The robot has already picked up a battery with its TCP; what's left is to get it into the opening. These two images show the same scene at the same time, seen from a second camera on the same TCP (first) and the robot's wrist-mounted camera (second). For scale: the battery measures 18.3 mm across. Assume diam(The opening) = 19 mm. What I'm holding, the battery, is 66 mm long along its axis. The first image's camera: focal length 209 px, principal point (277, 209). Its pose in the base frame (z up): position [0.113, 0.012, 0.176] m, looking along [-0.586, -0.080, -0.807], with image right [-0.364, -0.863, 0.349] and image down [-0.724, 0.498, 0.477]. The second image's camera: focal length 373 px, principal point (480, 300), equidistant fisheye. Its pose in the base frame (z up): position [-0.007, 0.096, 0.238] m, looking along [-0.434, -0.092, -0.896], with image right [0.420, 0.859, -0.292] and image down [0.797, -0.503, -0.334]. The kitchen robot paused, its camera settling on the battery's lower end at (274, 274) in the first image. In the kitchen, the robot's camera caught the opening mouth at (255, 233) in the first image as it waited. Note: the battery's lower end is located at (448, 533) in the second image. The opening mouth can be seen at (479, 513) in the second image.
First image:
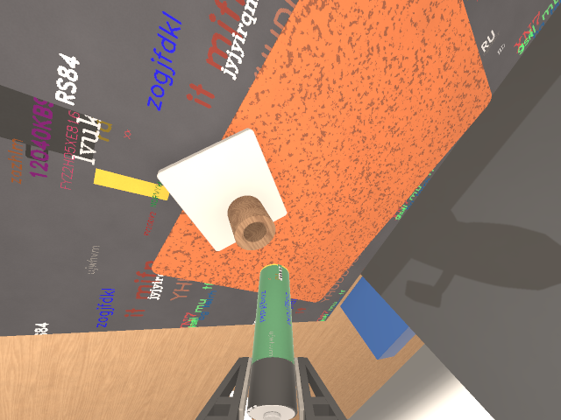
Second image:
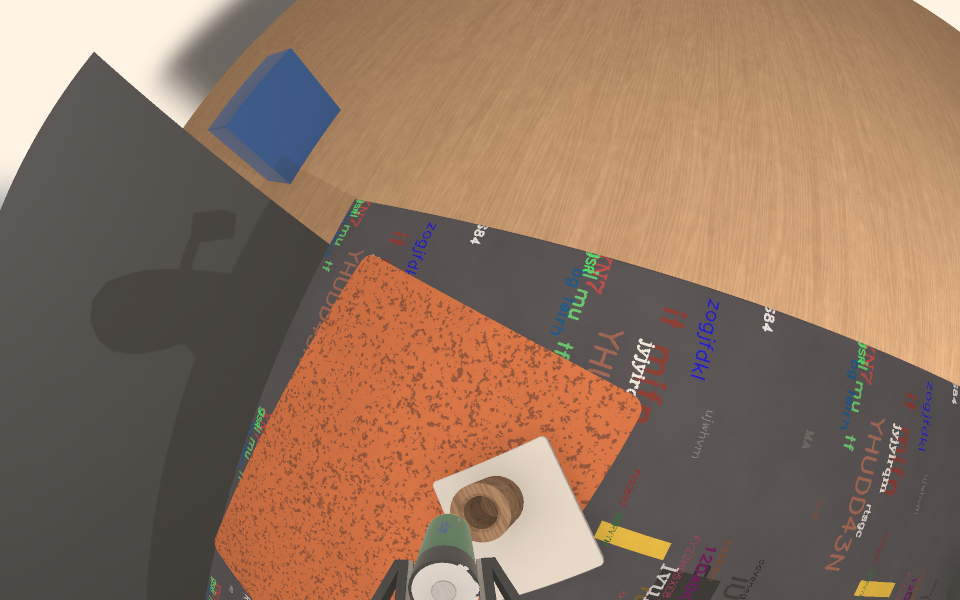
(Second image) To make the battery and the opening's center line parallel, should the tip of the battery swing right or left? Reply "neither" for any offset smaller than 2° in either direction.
Right
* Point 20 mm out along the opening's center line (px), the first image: (263, 249)
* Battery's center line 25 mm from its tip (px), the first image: (273, 311)
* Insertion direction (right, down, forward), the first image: [-0.35, -0.48, 0.81]
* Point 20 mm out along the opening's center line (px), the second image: (467, 521)
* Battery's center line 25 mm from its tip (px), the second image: (447, 549)
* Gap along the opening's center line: 44.5 mm
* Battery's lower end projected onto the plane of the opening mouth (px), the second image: (479, 513)
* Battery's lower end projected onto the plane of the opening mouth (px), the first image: (255, 233)
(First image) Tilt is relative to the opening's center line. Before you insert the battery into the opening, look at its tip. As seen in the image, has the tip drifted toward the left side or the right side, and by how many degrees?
The right side, 20 degrees
